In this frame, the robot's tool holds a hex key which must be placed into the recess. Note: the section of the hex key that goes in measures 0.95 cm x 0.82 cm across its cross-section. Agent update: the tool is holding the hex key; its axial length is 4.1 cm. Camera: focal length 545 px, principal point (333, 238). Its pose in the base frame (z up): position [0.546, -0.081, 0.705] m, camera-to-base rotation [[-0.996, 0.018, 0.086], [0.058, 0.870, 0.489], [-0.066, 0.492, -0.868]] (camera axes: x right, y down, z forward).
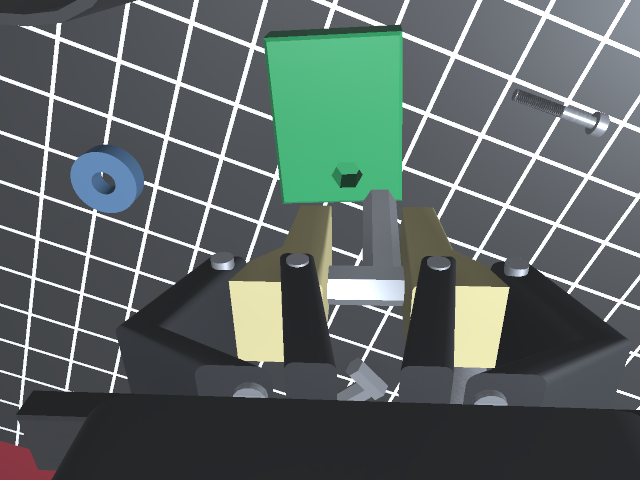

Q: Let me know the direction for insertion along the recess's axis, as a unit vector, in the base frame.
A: [0.00, 0.00, -1.00]

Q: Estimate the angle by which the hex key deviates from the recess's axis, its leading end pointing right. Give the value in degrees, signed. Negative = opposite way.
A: -1

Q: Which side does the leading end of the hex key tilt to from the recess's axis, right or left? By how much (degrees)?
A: Left, 1°

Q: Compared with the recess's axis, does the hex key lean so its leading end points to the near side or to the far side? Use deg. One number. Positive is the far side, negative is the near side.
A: -8

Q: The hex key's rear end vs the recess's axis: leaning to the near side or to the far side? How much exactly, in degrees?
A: Far side, 8°

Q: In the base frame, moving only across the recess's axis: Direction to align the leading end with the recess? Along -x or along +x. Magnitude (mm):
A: +x, 10.4 mm

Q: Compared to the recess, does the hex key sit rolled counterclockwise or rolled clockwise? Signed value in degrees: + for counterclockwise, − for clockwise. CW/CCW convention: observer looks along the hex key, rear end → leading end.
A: -3

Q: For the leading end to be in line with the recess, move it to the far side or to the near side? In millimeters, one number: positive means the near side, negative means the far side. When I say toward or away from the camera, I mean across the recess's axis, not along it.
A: -2.2

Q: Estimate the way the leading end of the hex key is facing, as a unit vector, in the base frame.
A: [0.01, -0.14, -0.99]

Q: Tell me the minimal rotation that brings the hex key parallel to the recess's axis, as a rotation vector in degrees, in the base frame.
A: [8, 1, 0]
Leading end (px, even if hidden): (379, 200)
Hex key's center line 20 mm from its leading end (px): (381, 243)
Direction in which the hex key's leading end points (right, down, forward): [0.05, -0.61, 0.79]
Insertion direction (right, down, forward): [0.07, -0.49, 0.87]
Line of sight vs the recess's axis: 23°
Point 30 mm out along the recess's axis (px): (342, 217)
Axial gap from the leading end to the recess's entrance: 22.7 mm
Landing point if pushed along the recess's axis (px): (378, 170)
